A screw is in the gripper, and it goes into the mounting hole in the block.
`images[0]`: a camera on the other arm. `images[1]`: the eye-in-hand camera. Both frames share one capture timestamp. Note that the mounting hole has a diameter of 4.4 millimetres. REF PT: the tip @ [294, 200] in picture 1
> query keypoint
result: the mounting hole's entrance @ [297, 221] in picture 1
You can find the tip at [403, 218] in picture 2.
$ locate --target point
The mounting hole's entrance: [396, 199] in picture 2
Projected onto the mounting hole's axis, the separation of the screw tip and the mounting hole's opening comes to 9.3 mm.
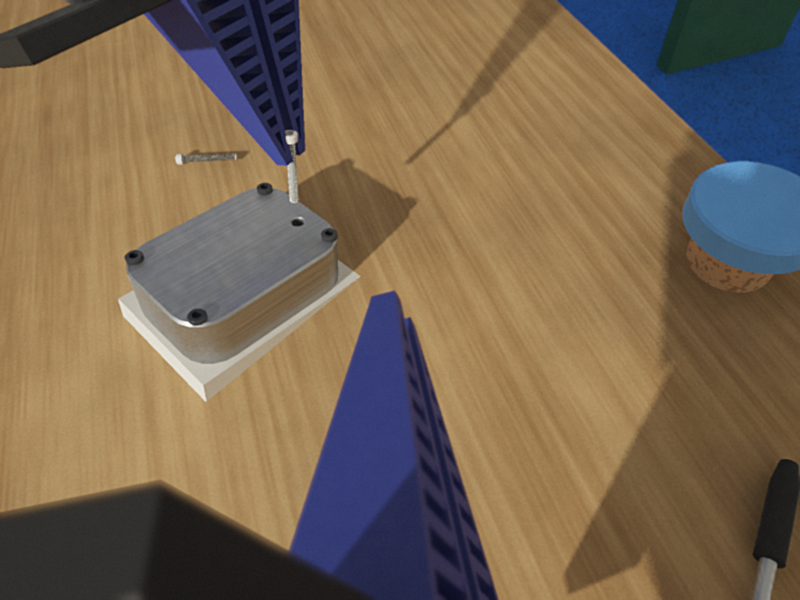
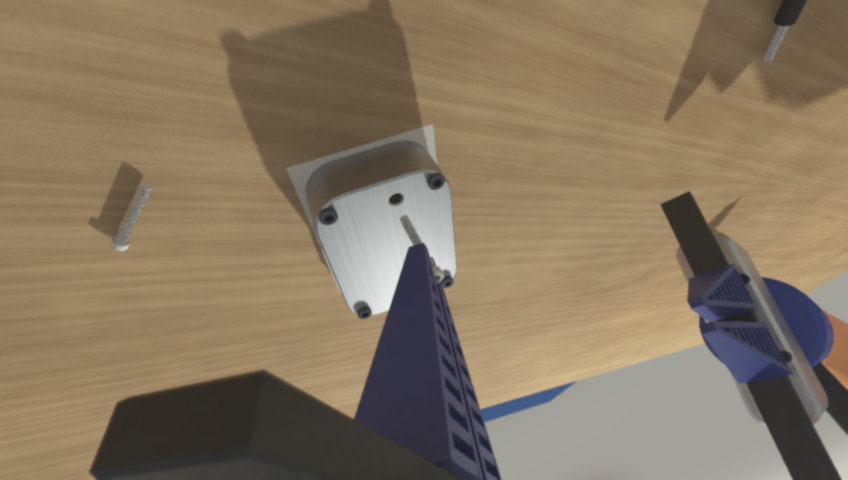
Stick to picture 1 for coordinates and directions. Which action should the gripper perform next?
It's lined up and straight, so guide it straight in.
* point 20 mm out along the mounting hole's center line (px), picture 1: [293, 175]
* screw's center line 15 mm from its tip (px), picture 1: [291, 163]
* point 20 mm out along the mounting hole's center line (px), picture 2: [417, 240]
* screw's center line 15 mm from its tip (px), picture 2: [421, 250]
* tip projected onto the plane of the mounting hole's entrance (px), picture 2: [394, 200]
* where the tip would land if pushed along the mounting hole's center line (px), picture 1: [296, 221]
